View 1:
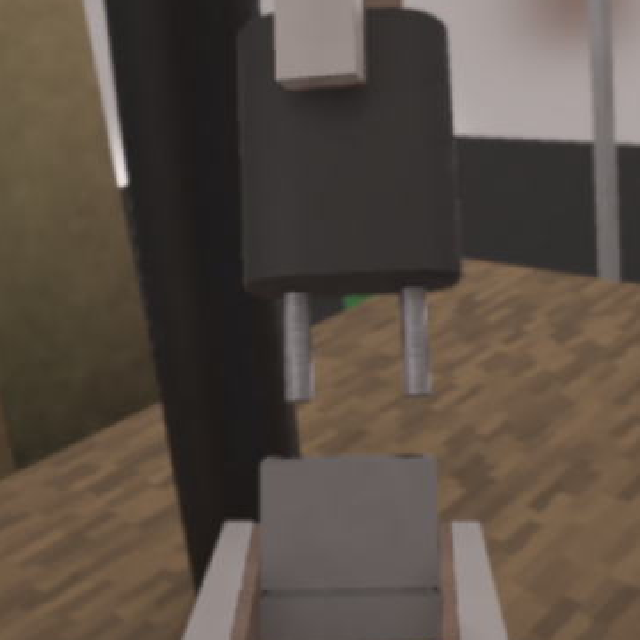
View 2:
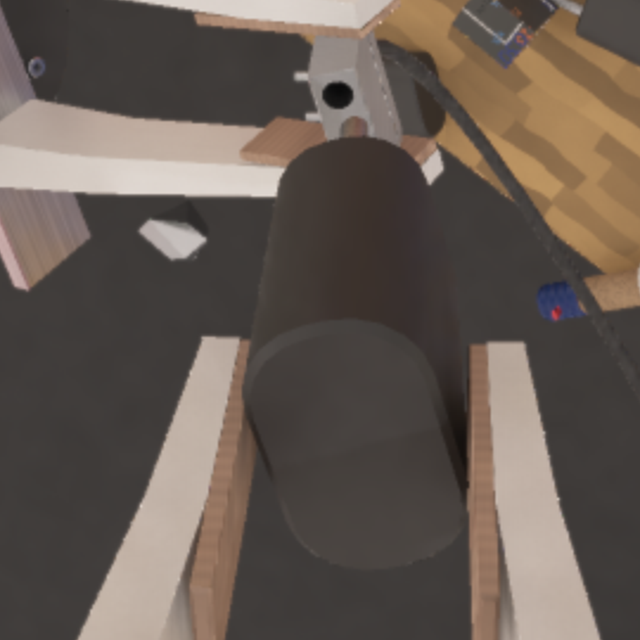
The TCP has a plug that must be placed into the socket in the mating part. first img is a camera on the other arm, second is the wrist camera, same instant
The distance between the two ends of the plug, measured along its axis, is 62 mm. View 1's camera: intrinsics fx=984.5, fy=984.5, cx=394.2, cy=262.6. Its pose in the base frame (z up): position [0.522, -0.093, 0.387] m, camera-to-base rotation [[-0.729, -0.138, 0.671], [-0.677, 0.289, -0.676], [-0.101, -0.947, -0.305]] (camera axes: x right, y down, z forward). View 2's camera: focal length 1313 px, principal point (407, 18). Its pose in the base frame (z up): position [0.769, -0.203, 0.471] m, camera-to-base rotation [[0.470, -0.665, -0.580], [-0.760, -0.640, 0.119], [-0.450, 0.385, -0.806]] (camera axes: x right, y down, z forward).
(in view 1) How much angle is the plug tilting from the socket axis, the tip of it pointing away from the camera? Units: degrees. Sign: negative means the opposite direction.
-2
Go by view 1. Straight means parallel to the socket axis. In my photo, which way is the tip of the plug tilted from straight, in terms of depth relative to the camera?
Toward the camera
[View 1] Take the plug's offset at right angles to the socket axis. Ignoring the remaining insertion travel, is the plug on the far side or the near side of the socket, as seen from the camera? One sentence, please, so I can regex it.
It is on the far side.
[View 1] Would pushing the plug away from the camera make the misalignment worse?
Yes
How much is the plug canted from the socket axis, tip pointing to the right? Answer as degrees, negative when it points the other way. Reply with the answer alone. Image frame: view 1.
+2
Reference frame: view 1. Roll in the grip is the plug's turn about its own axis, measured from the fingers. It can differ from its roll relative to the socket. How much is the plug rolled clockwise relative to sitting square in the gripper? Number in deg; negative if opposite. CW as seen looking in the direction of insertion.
-15
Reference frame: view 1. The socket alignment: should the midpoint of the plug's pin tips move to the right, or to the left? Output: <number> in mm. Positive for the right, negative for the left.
-1.7
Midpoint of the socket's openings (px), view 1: (348, 457)
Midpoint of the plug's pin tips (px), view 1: (359, 399)
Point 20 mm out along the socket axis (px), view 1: (347, 330)
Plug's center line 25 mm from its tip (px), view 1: (352, 247)
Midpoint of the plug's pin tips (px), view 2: (371, 179)
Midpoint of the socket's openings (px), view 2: (353, 145)
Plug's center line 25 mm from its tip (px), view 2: (367, 269)
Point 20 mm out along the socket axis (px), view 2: (346, 213)
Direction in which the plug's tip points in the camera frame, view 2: [0.00, -0.39, 0.92]
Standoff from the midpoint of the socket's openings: 9.0 mm
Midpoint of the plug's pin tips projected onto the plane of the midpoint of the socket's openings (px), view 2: (373, 150)
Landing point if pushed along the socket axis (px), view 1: (359, 456)
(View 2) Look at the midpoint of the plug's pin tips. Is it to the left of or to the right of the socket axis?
Right
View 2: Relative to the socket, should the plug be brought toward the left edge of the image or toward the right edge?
It should be brought toward the left edge.
